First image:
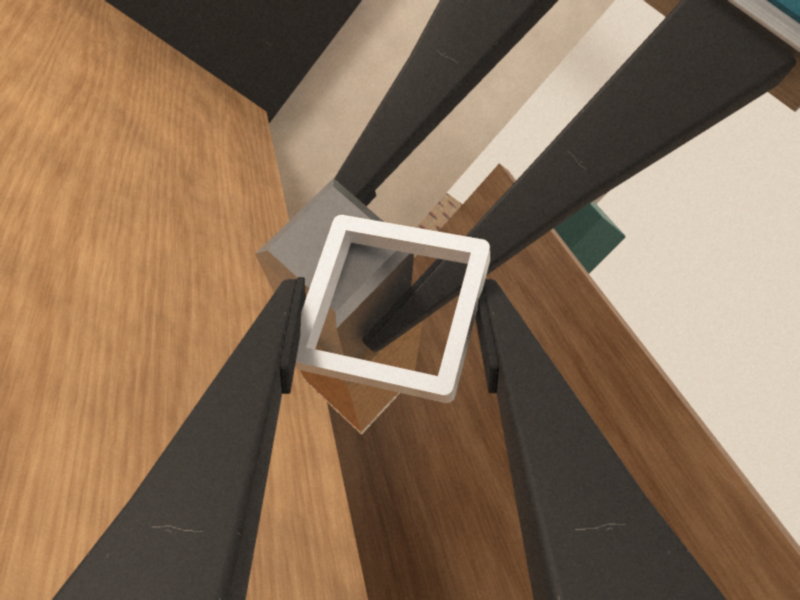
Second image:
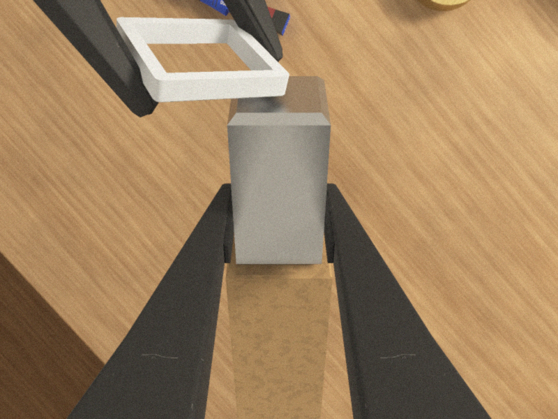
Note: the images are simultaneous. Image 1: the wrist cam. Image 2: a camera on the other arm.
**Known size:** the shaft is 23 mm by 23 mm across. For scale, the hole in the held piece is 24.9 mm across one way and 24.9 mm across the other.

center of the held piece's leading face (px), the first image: (393, 310)
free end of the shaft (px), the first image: (334, 247)
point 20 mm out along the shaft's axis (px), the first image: (326, 208)
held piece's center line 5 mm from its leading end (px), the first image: (389, 299)
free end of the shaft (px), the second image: (279, 93)
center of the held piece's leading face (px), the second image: (199, 66)
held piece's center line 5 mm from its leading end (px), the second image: (201, 46)
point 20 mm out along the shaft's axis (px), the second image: (279, 7)
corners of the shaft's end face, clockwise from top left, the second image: (240, 76), (317, 76), (321, 112), (236, 112)
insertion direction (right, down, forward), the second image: [0.00, 0.78, 0.62]
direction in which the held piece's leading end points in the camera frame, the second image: [-0.21, 0.77, 0.61]
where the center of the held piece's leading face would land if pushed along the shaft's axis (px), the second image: (201, 88)
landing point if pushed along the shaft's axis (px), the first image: (393, 317)

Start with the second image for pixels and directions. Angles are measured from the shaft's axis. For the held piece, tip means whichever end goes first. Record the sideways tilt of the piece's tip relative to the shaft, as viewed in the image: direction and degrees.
Left, 12°

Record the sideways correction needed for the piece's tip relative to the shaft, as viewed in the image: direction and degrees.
Right, 12°

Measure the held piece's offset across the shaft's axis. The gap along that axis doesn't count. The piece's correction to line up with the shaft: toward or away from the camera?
Toward

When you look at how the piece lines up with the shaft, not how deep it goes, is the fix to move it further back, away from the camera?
No

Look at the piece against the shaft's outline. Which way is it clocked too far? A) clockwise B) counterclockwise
B

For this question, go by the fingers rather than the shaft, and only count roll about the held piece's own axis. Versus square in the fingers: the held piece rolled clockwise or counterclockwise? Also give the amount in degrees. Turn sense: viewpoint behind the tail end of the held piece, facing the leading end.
clockwise, 16°

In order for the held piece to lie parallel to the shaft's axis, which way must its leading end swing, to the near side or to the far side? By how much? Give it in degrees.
near side, 1°

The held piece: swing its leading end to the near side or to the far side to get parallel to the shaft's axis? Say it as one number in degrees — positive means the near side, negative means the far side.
1

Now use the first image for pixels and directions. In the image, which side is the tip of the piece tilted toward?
Right

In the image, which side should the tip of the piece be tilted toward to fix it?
Left

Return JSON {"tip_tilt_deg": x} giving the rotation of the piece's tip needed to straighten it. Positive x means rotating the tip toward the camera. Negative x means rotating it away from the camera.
{"tip_tilt_deg": -9}

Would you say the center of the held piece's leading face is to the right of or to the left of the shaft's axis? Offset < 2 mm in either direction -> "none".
right

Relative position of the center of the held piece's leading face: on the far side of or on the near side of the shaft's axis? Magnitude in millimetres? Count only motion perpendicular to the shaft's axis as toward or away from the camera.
near side, 15.9 mm
